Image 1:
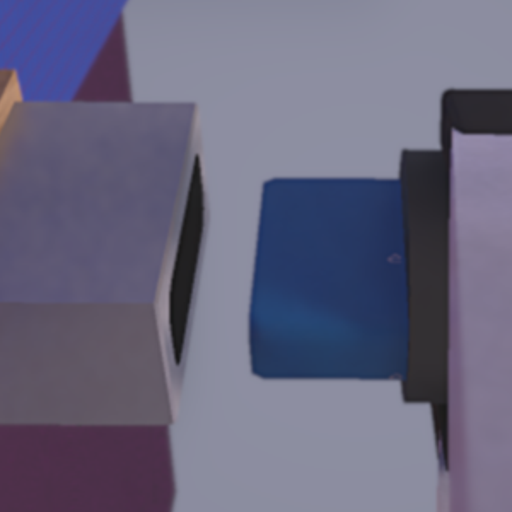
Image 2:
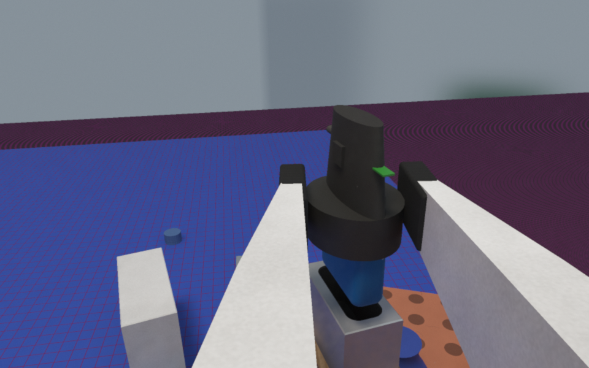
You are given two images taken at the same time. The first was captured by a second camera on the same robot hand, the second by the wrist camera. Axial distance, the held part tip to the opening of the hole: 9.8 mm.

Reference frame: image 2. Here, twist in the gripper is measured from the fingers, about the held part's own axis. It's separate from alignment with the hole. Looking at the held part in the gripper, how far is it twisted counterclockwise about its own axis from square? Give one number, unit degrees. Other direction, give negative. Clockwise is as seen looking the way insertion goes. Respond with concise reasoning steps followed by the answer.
Across its leading end, its midline runs from (336, 281) to (362, 275)
Square in the fingers, that would run from (335, 278) to (364, 278)
So it's rolled about 17° counterclockwise
=> 17

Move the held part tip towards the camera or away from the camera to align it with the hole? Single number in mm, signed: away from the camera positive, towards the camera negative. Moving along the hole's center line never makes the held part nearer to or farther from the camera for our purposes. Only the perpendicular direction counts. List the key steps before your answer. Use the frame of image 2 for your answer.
Image 2: leading end at (349, 278), hole at (348, 289)
Image 1: leading end at (258, 272), hole at (188, 253)
Let g be the gap along the axis, d the offset away from image 2's camera, and s the offset to the right in image 2
s ≈ 0.5 mm
In image 2 it looks 3.4 mm out along the axis: 0.8 g + 0.6 d = 3.4
In image 1 it looks 8.6 mm out along the axis: 0.99 g + 0.15 d + 0.04 s = 8.6
Solving: g = 9.8 mm, d = -7.4 mm
=> 7.4

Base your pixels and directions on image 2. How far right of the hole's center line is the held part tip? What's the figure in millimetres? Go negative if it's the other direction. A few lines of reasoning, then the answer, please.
Leading end at (349, 278), hole at (348, 289)
Gap along the axis ≈ 9.8 mm
Pushed straight in, it lands at (348, 302)
Its miss has a component of 1.4 px right
Scale that way ≈ 2.88 px/mm
Offset = 1.4 / 2.88 = 0.5 mm
=> 0.5

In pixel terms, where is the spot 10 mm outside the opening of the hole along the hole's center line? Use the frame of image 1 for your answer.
(264, 253)

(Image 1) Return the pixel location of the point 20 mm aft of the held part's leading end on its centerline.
(417, 273)

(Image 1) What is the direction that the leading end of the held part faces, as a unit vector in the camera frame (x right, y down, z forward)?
[-1.00, 0.00, -0.01]

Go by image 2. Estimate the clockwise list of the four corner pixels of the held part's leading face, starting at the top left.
(321, 258), (345, 254), (383, 301), (355, 308)

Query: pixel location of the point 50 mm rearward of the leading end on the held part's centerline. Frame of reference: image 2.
(355, 134)

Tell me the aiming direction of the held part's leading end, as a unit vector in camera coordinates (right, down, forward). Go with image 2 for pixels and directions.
[0.02, 0.92, 0.39]

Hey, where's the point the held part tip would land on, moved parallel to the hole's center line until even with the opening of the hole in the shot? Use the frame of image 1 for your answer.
(179, 272)
